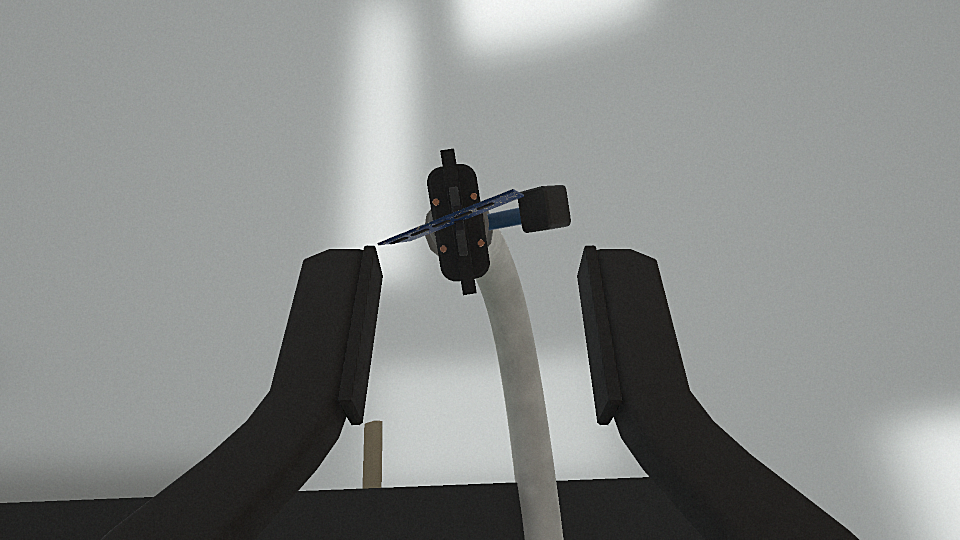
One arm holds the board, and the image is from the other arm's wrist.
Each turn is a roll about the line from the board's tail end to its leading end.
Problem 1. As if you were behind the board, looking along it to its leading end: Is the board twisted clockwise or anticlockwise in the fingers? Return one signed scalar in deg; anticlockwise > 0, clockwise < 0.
-12
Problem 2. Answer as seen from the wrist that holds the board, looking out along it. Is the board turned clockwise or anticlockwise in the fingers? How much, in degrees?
Clockwise, 12°
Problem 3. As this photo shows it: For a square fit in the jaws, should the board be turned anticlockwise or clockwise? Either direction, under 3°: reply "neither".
Clockwise
